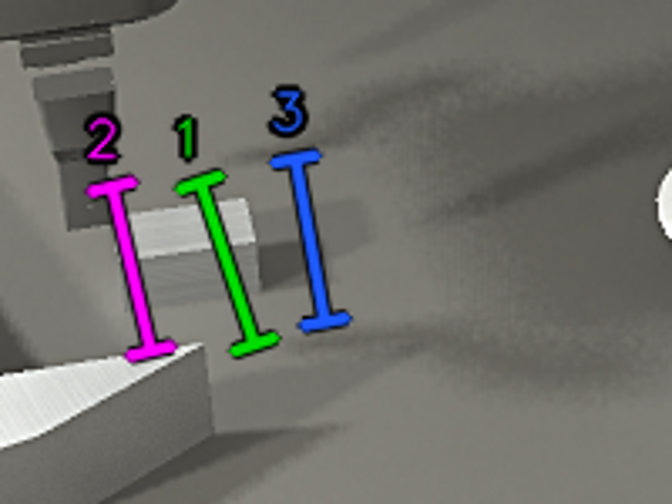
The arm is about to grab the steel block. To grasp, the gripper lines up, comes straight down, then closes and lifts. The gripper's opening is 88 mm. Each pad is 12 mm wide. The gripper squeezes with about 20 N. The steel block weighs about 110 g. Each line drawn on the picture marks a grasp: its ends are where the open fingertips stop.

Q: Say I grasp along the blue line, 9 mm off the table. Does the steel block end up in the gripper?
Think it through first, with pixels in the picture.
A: Open fingertips: (295, 159) and (324, 322)
Way in: clear.
Between the pads: nothing. They close 9 mm to the side of it.
Answer: No.
